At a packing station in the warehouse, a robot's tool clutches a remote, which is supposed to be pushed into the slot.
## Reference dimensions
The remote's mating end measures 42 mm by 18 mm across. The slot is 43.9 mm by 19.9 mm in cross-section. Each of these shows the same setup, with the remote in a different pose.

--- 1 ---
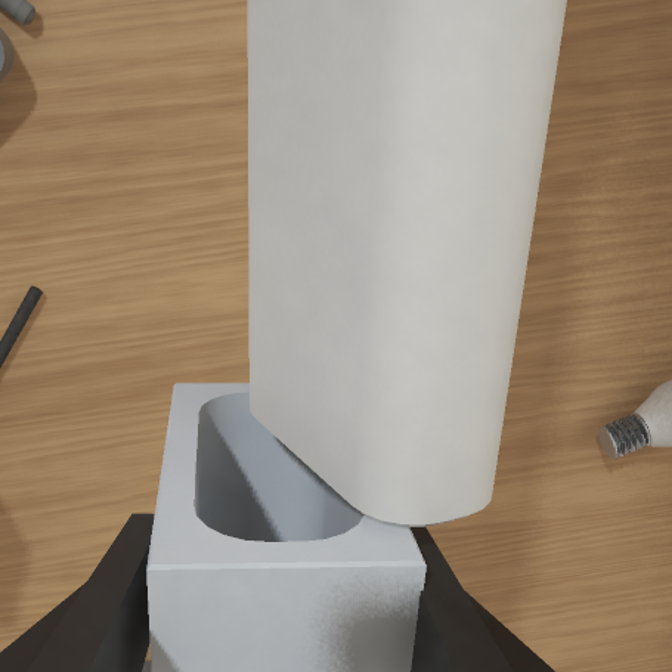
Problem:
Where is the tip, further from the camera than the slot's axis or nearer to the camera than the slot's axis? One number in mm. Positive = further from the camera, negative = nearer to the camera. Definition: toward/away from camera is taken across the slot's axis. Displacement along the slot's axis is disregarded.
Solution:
+2

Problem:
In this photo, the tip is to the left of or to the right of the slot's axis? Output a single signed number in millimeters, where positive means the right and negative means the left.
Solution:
+11

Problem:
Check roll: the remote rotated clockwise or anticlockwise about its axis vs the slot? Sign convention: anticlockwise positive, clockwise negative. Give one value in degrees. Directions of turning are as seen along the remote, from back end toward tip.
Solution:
+21.5
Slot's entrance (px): (272, 452)
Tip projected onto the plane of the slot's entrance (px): (356, 451)

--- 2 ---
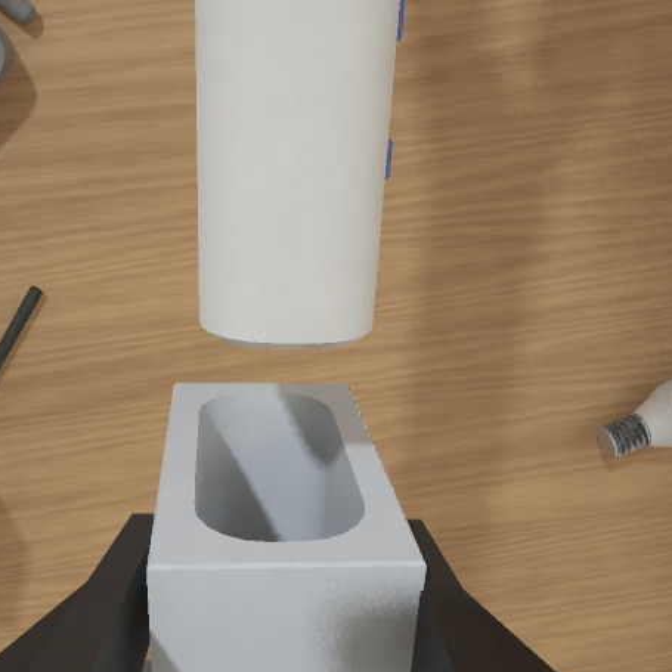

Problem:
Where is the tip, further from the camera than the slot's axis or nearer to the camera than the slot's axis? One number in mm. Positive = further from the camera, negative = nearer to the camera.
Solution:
0

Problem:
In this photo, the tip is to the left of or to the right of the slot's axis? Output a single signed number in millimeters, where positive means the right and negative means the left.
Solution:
0

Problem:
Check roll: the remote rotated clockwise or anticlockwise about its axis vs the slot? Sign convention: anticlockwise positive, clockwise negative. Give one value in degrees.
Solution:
0.0
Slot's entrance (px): (272, 452)
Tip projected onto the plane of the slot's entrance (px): (272, 452)

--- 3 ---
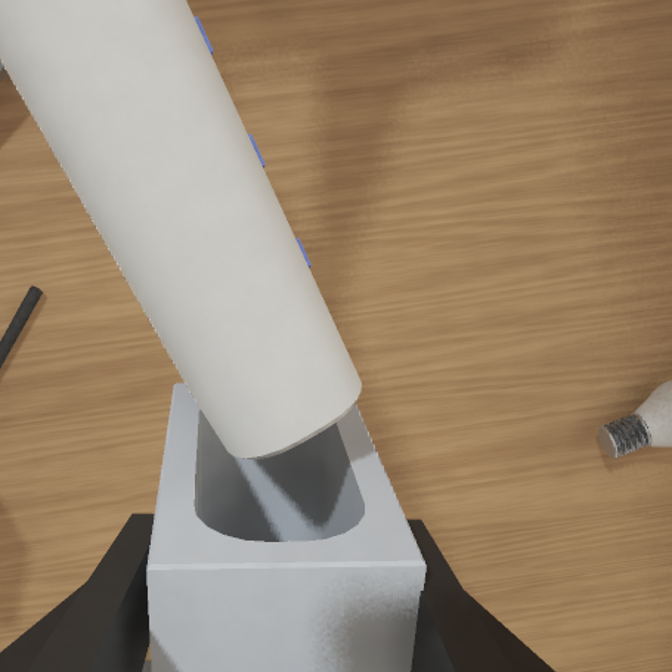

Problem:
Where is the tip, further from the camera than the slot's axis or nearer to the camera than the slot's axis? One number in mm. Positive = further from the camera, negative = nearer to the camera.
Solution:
+6

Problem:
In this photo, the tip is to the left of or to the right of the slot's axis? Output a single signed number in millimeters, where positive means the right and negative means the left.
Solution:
-1

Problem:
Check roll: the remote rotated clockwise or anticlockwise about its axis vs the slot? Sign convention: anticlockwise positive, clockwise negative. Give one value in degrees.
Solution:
+12.8
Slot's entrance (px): (272, 452)
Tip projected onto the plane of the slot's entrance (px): (266, 432)
